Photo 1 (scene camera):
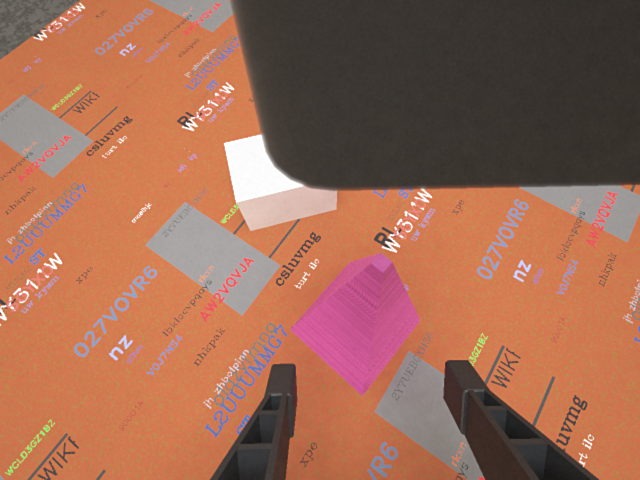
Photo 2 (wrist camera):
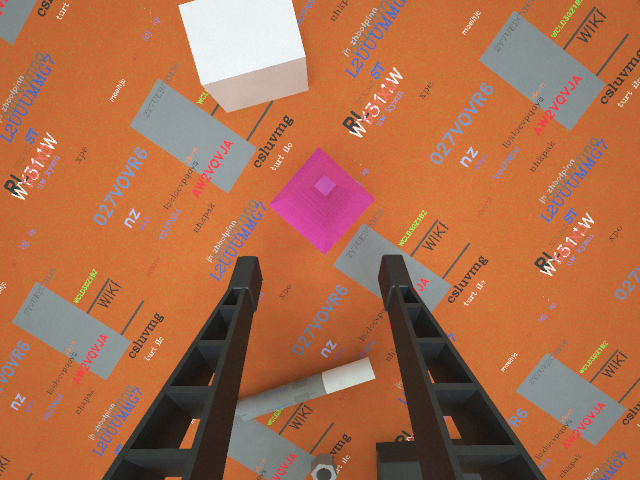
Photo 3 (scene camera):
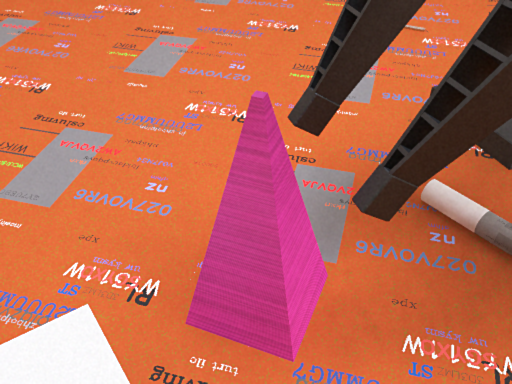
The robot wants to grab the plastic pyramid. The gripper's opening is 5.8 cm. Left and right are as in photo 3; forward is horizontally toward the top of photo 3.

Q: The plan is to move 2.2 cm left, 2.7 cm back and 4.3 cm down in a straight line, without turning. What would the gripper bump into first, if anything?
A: The plastic pyramid
